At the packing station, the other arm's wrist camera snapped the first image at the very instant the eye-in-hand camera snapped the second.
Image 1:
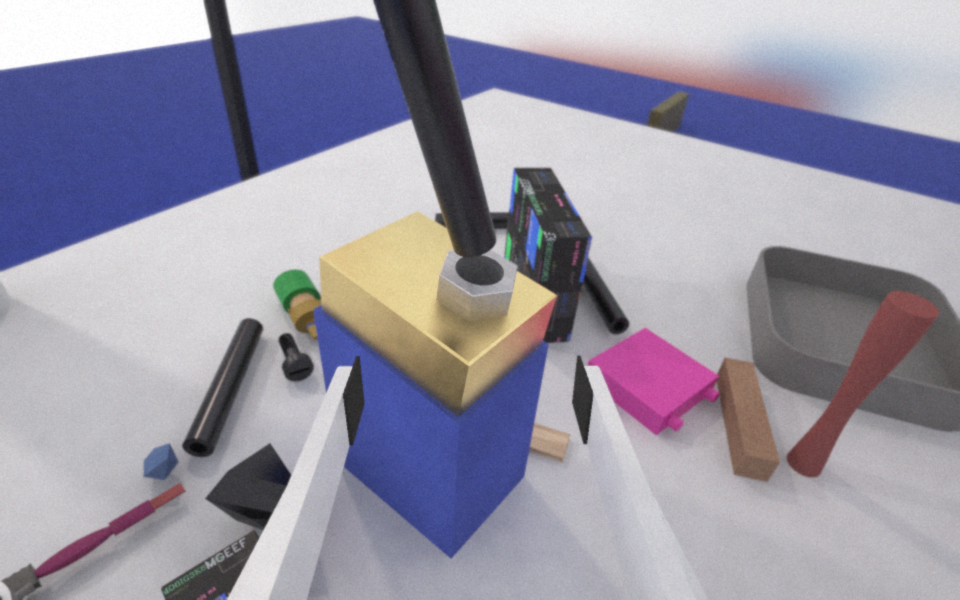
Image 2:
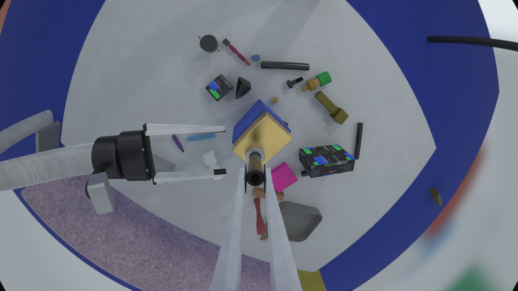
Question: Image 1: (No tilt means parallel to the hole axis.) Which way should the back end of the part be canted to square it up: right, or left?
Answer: It should be canted right.

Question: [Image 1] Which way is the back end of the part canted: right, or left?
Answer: It's canted left.

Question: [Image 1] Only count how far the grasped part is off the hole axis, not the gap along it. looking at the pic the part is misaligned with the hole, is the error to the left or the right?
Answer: to the left

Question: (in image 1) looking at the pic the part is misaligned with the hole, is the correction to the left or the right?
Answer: to the right

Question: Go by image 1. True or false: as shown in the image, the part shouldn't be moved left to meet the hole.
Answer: True

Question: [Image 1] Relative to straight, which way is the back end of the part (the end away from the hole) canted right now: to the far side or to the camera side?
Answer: Camera side

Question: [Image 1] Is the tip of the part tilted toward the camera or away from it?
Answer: away

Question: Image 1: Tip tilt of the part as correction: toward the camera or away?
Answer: As correction, the tip should be tilted 3° toward the camera.
